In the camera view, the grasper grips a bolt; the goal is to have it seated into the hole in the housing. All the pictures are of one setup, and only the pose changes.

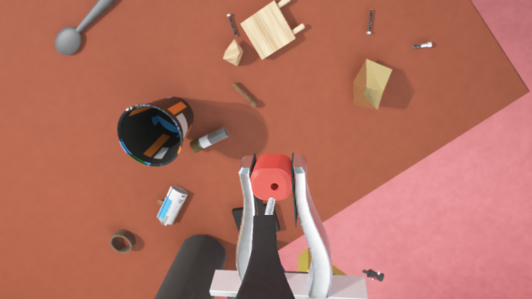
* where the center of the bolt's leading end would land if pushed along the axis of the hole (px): (274, 186)
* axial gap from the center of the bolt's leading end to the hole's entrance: 11.0 mm

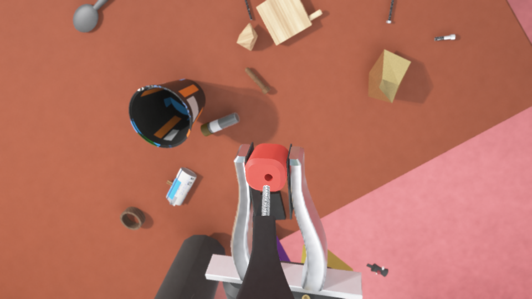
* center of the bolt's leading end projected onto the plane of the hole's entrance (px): (271, 173)
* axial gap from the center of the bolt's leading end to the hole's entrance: 10.9 mm
